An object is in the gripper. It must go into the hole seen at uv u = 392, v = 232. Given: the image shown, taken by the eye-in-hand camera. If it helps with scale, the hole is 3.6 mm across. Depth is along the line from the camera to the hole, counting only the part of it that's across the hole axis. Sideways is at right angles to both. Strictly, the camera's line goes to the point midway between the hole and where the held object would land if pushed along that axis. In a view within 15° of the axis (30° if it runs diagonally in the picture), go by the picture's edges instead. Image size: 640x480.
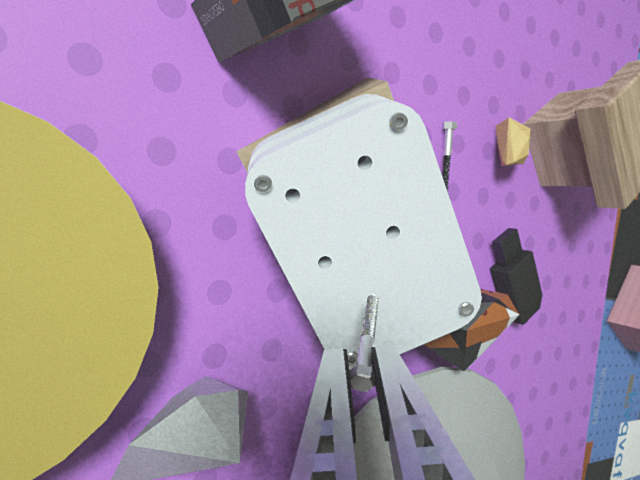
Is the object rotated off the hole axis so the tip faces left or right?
Right
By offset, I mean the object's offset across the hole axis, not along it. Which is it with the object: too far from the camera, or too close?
Too far from the camera, 8.4 mm.
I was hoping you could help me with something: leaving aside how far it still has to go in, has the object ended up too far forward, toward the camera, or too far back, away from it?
back
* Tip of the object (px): [373, 298]
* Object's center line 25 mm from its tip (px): [361, 379]
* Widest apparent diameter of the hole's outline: 14 px
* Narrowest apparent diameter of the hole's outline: 13 px
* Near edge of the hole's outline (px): [389, 226]
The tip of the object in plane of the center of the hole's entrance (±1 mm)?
No
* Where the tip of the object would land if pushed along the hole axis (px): [365, 280]
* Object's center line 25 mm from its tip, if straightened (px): [400, 362]
